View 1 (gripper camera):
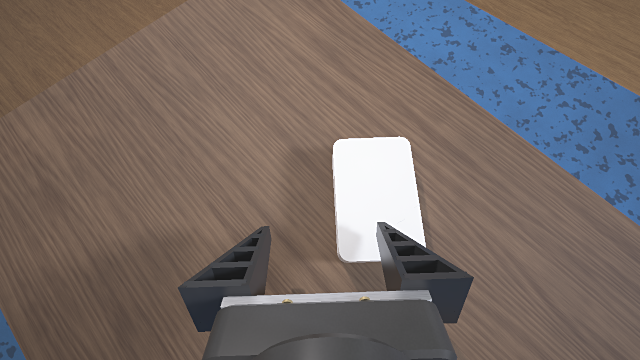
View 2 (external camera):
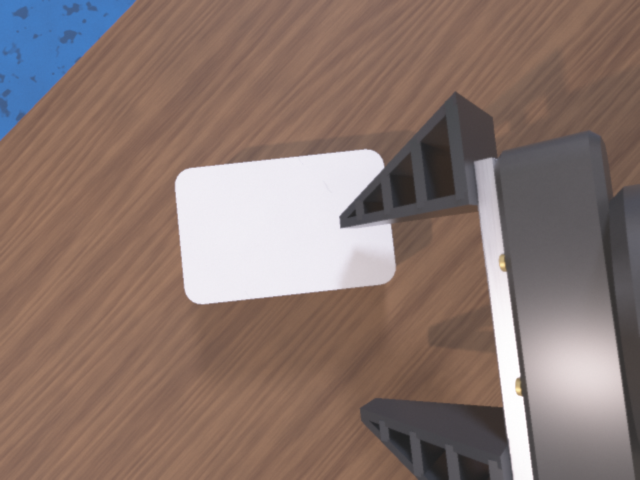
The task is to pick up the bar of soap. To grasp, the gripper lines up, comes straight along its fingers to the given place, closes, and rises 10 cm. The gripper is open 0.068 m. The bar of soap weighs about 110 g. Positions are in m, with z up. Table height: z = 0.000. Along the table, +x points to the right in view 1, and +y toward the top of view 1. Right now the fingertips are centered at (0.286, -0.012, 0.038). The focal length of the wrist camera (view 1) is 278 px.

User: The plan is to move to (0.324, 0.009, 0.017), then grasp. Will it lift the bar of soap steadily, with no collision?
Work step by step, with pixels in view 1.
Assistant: Open fingertips: (328, 206) and (421, 203)
Their height above the table: 0.017 m
Way in: clear.
The fingers overlap it by 0.022 m from their tips.
Width at the pads: 0.057 m
Once gripped, the pads press on it head-on.
Weight: about 110 g
Center of mass: (373, 199)
The pads can hold that.
Answer: Yes
